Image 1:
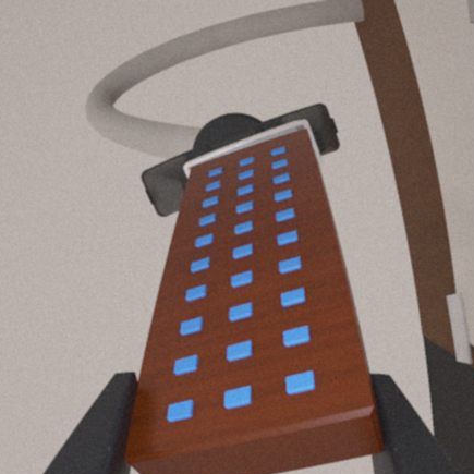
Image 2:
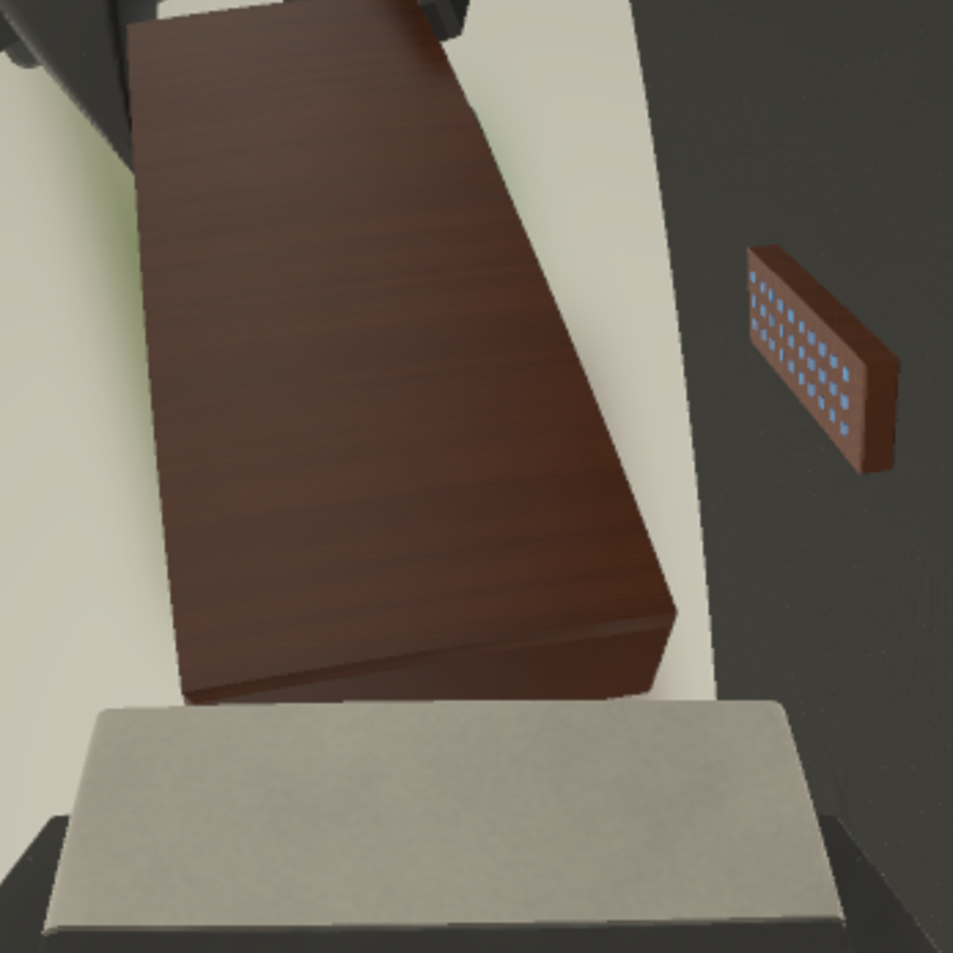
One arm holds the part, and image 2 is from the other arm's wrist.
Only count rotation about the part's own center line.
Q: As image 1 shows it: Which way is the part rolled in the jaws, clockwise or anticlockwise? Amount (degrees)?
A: 21° anticlockwise
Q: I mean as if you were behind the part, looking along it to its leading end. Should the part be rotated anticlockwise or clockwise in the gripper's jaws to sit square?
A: Clockwise
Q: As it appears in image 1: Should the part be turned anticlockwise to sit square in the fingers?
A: No
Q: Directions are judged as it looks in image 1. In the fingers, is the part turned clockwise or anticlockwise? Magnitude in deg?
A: 21° anticlockwise
